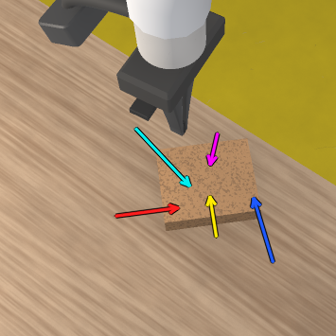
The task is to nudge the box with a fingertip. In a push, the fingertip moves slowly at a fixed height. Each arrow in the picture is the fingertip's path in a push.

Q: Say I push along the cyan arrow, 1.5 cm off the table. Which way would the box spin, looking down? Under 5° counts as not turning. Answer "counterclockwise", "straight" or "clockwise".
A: counterclockwise
